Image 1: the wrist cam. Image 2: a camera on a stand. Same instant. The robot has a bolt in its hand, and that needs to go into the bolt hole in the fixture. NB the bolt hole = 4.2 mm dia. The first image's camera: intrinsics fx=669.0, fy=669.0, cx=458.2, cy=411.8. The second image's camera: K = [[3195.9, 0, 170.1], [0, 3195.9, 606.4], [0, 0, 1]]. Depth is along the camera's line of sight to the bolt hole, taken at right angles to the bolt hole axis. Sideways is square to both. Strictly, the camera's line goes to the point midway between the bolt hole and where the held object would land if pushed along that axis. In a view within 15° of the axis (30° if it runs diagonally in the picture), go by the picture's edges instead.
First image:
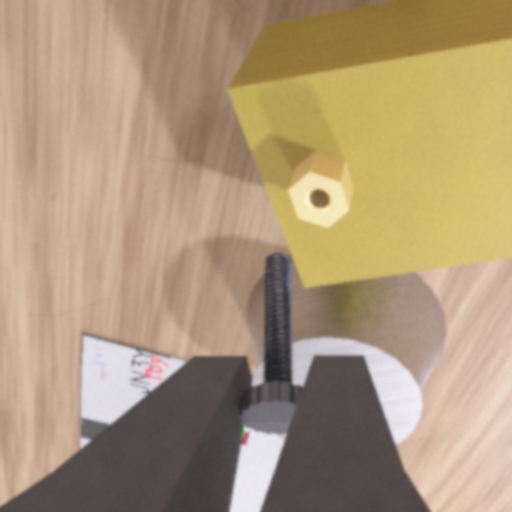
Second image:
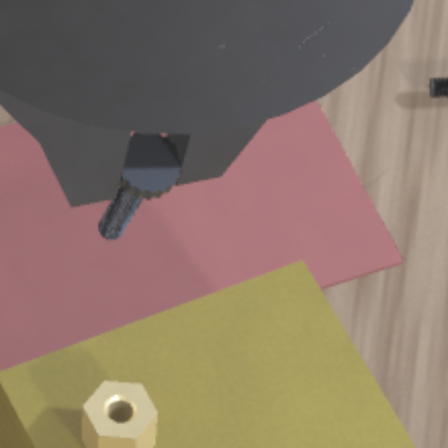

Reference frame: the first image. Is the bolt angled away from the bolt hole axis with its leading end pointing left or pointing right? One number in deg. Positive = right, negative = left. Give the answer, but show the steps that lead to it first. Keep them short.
Leading end at [278, 260]
20 mm back along its center line: [278, 375]
If it were straight, that would be at [252, 348]
The difference has a component of 32.4 px right
At about 7.92 px/mm, that's 32.4 / 7.92 = 4.1 mm
Its rear end leans asin(4.1 / 20) = 12° that way, so its leading end points left
Answer: -12
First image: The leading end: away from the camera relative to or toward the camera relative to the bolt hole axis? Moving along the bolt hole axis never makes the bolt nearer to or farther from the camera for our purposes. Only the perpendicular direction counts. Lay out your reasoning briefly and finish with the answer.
The first image: leading end at [278, 260], bolt hole at [319, 200]
The second image: leading end at [110, 228], bolt hole at [120, 409]
Let g be the gap along the axis, d the offset away from the first image's camera, and s the offset to the right in the first image
s ≈ -3.7 mm
In the first image it looks 10.1 mm out along the axis: 0.5 g + 0.87 d + 0.02 s = 10.1
In the second image it looks 26.9 mm out along the axis: 0.55 g - 0.84 d - 0.05 s = 26.9
Solving: g = 35.4 mm, d = -8.6 mm
Answer: toward
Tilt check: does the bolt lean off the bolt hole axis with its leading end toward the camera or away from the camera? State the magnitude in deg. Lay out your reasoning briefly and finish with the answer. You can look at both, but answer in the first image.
If it were straight, the bolt would be seen about 36° from end-on
It's seen about 50° from end-on
Its rear end leans 50 - 36 = 14° away from the camera, so its leading end points toward the camera
Answer: toward, 14°
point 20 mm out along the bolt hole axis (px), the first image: [304, 257]
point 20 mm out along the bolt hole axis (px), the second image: [125, 338]
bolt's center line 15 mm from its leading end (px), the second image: [132, 191]
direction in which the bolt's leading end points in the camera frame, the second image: [-0.23, 0.25, 0.94]
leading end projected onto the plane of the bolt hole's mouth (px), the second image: [103, 360]
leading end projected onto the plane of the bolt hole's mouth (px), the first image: [310, 153]
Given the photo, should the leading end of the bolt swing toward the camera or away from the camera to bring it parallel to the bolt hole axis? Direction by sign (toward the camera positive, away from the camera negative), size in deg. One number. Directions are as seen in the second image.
14
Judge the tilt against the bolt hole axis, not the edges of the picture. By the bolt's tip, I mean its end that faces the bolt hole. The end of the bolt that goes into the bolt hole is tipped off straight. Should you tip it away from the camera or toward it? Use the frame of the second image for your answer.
toward
